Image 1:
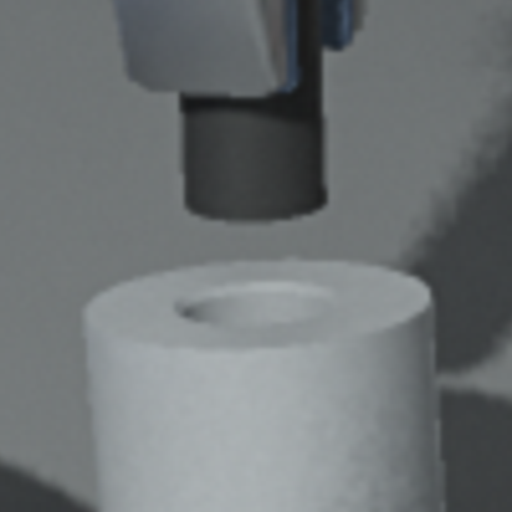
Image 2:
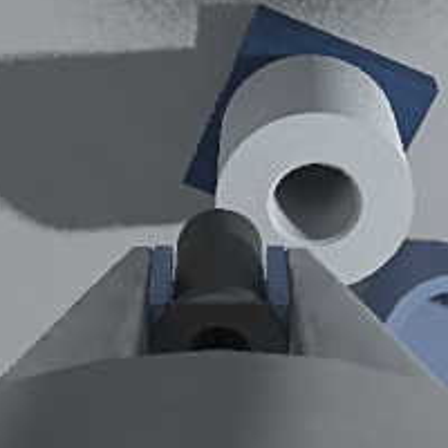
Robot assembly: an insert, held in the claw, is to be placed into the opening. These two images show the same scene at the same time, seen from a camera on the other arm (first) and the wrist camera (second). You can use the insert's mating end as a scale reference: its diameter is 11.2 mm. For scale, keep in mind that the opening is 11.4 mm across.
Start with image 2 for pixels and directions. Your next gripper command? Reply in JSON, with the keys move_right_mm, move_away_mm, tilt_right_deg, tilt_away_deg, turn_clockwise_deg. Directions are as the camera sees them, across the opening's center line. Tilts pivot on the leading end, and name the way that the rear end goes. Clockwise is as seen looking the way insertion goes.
{"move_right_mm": 12.6, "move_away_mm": -3.7, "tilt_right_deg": -2, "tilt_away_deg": 2, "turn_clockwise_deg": 0}
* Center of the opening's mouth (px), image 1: (256, 303)
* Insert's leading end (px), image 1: (255, 202)
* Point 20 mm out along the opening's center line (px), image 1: (238, 47)
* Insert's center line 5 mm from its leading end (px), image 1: (253, 142)
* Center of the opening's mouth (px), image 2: (314, 204)
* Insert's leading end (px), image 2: (219, 247)
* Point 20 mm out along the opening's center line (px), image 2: (322, 279)
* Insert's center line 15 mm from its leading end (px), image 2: (219, 302)
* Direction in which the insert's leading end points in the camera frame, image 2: [-0.01, -0.38, 0.92]
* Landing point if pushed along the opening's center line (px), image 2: (220, 231)
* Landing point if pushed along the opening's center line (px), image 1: (259, 260)
